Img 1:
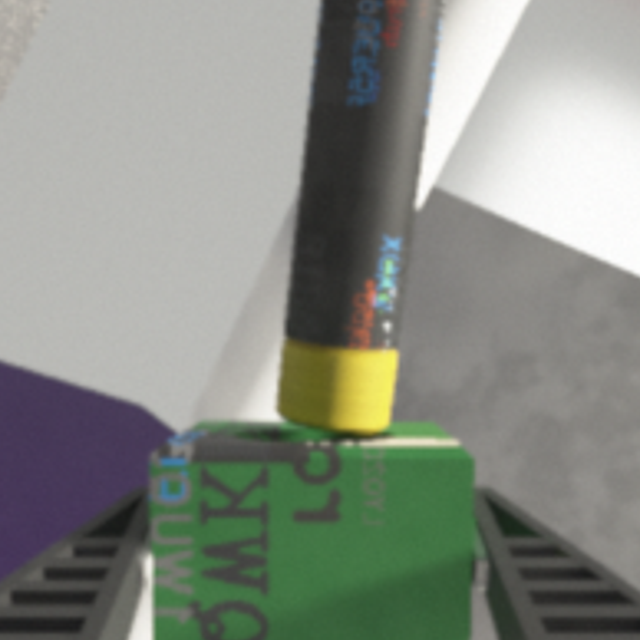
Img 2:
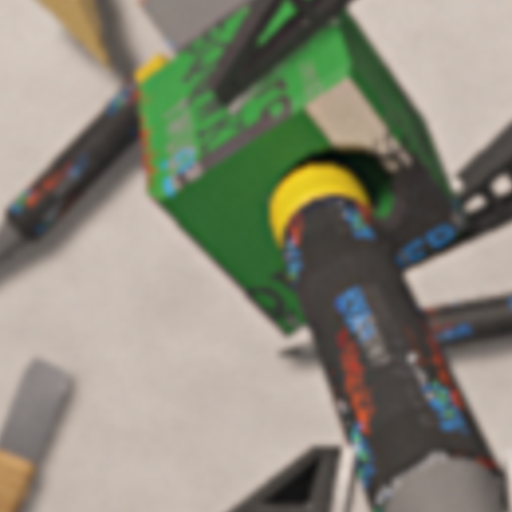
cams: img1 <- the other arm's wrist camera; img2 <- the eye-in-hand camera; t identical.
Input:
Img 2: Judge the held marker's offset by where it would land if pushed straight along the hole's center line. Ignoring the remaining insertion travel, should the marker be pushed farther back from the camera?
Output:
Yes.

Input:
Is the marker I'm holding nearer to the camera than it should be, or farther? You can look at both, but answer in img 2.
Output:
It's nearer than it should be.

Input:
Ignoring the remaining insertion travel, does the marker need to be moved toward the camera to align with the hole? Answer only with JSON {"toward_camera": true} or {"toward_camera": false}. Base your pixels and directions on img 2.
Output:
{"toward_camera": false}

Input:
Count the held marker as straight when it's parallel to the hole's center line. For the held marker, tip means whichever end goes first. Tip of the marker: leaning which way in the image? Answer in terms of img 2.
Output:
Left

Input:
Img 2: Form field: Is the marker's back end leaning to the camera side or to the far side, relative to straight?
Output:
The back end leans 9° to the camera side.

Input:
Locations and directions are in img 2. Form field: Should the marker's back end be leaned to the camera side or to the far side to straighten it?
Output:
The back end should be leaned 9° to the far side.

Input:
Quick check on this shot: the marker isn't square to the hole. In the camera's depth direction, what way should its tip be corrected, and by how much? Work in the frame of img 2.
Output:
Toward the camera, 9°

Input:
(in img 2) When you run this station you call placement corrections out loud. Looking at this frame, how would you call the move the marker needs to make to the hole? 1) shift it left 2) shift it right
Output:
2
